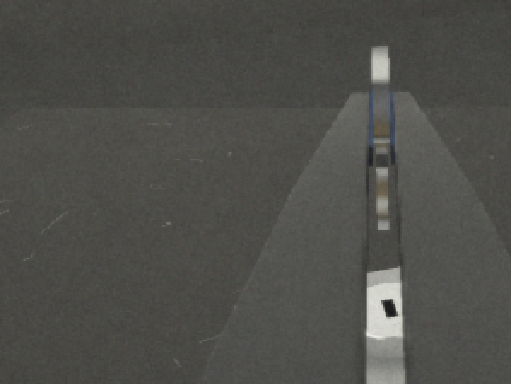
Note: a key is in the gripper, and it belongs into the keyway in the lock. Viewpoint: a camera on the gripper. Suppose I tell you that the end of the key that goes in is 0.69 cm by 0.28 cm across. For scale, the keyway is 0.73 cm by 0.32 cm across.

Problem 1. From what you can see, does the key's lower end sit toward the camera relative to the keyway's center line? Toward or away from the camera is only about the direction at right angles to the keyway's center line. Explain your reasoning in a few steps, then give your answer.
Lower end at [383, 227], keyway at [389, 308]
Gap along the axis ≈ 22.5 mm
Pushed straight in, it lands at [387, 300]
Its miss has a component of 7.8 px away from the camera
Scale that way ≈ 2.48 px/mm
Offset = 7.8 / 2.48 = 3.1 mm
Answer: no
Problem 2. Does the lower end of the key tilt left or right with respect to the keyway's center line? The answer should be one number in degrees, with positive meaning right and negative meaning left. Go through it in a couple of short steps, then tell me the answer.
Lower end at [383, 227]
30 mm back along its center line: [381, 119]
If it were straight, that would be at [376, 120]
The difference has a component of 4.4 px right
At about 4.18 px/mm, that's 4.4 / 4.18 = 1.1 mm
Its upper end leans asin(1.1 / 30) = 2° that way, so its lower end points left
Answer: -2
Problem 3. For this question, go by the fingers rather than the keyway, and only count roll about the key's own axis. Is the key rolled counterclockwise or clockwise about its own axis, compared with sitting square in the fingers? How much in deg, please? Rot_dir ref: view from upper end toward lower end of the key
0 degrees
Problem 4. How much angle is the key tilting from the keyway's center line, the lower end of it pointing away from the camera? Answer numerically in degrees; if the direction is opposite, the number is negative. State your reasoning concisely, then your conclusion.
If it were straight, the key would be seen about 57° from end-on
It's seen about 58° from end-on
Its upper end leans 58 - 57 = 1° away from the camera, so its lower end points toward the camera
Answer: -1
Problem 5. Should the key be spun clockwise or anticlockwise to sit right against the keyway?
anticlockwise
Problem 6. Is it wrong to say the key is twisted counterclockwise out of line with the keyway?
Yes
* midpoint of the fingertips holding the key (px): [380, 99]
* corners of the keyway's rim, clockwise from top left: [380, 300], [392, 298], [399, 316], [387, 318]
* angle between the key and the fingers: 90 degrees
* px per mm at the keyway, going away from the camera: 2.5
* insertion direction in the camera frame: [0.05, 0.93, 0.35]
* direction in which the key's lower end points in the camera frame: [0.02, 0.94, 0.34]
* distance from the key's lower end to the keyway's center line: 3.2 mm
